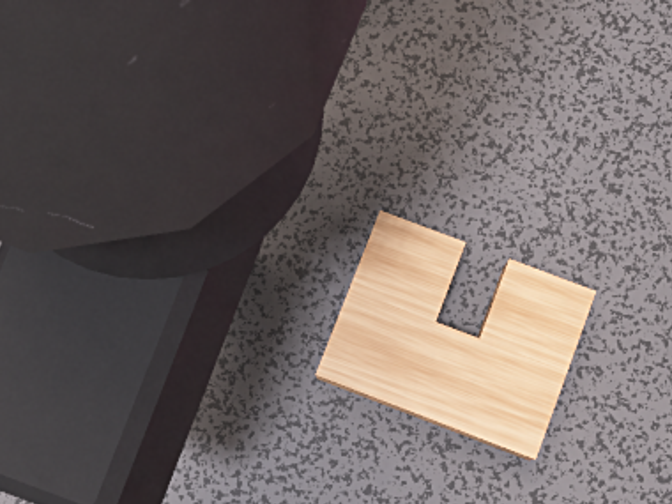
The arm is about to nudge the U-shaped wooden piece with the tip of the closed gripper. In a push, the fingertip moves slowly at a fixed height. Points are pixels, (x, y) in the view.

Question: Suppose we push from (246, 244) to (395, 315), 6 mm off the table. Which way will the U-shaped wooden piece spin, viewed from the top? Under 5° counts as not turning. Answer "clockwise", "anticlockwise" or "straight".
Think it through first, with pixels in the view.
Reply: In the view, it goes mostly right.
The center of mass is at (452, 340).
The push's line passes through the center of mass.
Pushing right, through the center of mass, slides it with almost no turn.
Answer: straight
